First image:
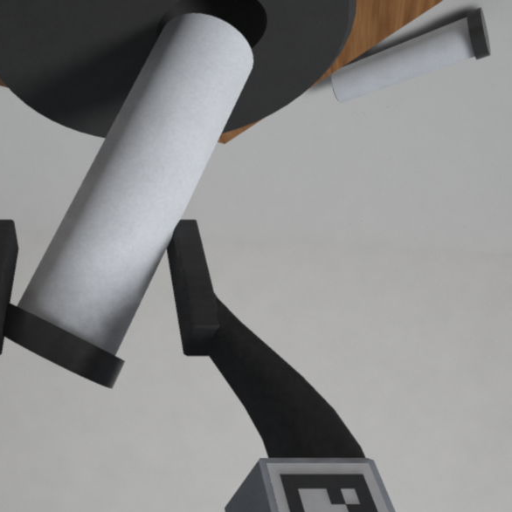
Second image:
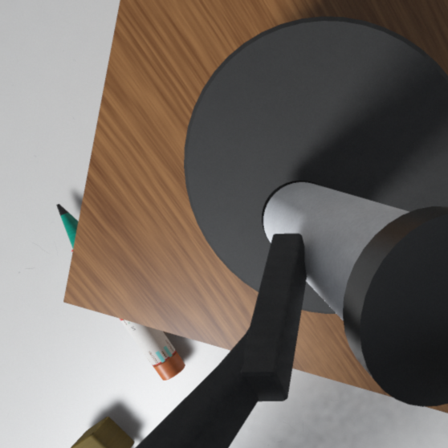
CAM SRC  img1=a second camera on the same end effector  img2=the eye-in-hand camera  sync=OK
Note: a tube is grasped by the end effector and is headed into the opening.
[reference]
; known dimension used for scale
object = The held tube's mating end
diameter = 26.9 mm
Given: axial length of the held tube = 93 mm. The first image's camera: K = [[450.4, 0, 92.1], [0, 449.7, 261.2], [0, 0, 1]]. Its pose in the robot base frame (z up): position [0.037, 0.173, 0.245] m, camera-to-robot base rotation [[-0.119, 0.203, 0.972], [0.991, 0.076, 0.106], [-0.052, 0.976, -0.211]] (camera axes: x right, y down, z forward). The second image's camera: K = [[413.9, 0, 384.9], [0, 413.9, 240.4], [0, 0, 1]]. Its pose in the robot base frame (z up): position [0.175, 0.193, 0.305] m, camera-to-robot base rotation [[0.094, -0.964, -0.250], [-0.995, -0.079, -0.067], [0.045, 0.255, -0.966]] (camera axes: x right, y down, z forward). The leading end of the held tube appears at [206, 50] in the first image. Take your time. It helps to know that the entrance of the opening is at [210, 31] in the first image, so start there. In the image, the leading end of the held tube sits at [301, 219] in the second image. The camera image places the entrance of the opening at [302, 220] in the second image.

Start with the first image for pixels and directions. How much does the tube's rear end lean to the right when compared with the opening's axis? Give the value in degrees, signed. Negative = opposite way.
-22.8
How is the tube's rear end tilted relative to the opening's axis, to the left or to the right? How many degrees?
22.8 degrees left
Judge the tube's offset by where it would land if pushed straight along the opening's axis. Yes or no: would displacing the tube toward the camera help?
Yes
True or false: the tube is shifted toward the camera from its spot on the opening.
False
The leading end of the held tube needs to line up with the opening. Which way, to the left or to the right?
right
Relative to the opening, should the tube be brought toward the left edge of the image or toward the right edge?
It should be brought toward the right edge.
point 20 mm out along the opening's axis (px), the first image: [210, 96]
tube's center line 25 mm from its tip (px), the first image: [169, 124]
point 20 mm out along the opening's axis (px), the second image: [293, 233]
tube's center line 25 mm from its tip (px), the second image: [323, 233]
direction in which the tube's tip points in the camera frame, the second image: [-0.44, -0.20, 0.88]
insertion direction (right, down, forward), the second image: [-0.04, -0.25, 0.97]
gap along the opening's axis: 4.9 mm
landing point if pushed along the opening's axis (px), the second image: [303, 217]
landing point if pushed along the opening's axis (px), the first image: [206, 35]
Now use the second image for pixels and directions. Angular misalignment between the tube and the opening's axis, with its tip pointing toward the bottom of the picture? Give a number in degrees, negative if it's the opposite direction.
+1.6
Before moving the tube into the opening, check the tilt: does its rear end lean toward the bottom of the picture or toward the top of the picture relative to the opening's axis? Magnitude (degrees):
1.6 degrees up
